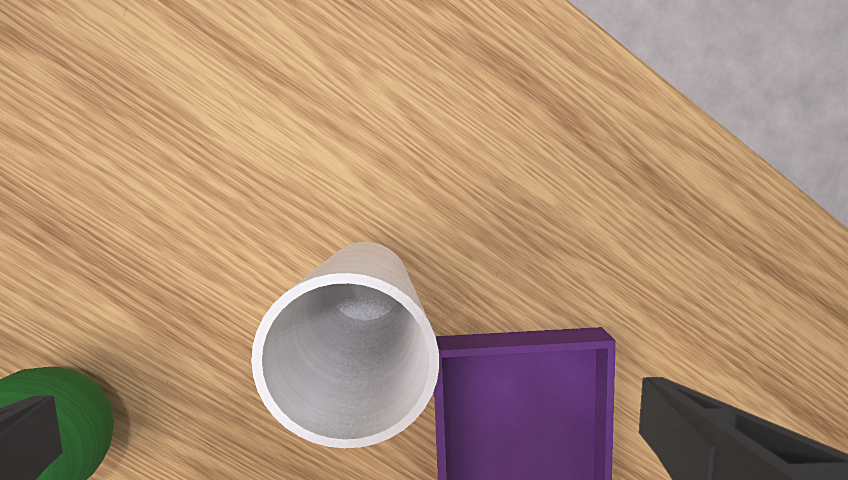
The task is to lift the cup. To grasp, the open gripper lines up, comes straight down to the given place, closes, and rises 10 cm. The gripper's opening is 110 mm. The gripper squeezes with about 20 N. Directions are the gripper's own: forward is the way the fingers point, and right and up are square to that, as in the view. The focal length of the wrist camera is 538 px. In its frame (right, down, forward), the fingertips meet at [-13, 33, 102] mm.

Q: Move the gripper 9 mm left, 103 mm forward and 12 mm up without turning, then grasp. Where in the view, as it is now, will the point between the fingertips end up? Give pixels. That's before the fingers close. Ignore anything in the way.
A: [354, 245]

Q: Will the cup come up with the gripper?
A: No.

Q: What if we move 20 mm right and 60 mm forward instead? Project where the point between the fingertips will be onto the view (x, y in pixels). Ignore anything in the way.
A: [440, 310]

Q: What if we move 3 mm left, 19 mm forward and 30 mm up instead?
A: [343, 238]

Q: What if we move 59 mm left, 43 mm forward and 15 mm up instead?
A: [137, 284]

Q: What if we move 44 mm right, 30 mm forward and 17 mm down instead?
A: [541, 410]

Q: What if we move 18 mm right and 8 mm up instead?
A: [450, 371]

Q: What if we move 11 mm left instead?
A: [295, 416]
